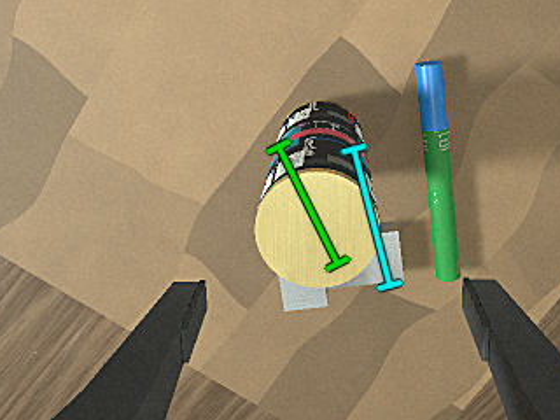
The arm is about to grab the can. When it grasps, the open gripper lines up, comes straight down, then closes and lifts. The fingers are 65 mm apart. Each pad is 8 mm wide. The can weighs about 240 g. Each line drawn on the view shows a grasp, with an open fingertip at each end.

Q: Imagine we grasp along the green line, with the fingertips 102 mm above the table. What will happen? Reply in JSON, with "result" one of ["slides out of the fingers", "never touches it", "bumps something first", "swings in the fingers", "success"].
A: {"result": "success"}
